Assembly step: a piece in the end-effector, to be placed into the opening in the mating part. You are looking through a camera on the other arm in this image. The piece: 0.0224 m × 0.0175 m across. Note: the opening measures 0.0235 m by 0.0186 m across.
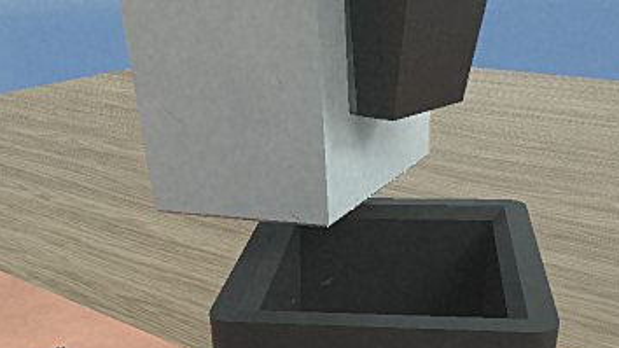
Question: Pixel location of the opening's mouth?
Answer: [388, 251]
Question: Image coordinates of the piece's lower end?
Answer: [299, 183]
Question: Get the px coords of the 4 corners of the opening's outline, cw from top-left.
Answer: [298, 206], [493, 209], [511, 312], [254, 304]
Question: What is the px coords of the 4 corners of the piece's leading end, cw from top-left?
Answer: [155, 213], [277, 149], [429, 156], [329, 229]
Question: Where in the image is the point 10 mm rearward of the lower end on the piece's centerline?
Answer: [290, 69]
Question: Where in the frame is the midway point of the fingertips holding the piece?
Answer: [298, 93]
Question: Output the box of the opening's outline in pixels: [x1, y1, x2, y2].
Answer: [254, 206, 511, 312]
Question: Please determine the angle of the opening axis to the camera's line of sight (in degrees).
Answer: 70
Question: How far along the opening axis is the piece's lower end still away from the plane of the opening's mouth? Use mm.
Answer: 2.7 mm
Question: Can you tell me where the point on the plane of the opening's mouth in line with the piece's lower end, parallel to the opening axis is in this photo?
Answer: [300, 211]
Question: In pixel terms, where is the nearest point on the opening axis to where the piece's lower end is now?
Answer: [389, 219]
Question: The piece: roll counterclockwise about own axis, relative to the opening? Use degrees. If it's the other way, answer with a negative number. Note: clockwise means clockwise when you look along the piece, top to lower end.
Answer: -20
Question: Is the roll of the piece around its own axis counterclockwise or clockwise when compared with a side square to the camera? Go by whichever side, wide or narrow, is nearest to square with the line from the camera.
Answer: Clockwise
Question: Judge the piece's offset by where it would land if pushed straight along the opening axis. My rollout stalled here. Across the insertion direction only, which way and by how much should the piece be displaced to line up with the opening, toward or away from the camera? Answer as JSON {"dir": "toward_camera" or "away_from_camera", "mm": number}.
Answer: {"dir": "toward_camera", "mm": 11.1}
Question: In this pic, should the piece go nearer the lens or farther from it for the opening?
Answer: Nearer
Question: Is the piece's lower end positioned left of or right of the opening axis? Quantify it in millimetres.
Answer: 8.0 mm left
